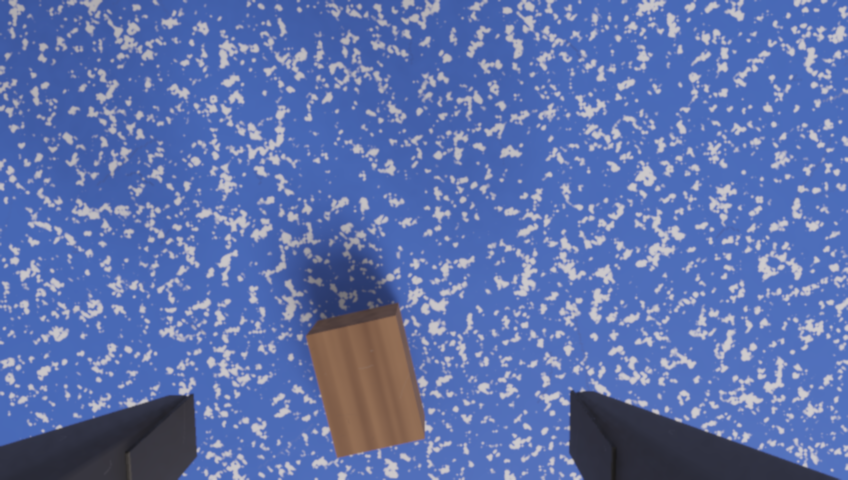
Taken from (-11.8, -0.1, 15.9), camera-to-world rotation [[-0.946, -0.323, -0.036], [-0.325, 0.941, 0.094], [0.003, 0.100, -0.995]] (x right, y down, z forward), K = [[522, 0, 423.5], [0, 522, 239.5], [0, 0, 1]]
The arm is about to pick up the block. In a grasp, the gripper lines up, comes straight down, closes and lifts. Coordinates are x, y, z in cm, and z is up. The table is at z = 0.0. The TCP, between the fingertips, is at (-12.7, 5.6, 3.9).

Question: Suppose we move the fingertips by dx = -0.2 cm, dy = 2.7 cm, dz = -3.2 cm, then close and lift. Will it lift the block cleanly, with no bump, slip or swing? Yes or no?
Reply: No

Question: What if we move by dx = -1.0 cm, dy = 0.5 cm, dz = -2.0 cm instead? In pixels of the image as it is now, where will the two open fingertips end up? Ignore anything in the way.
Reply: (254, 421) and (576, 418)
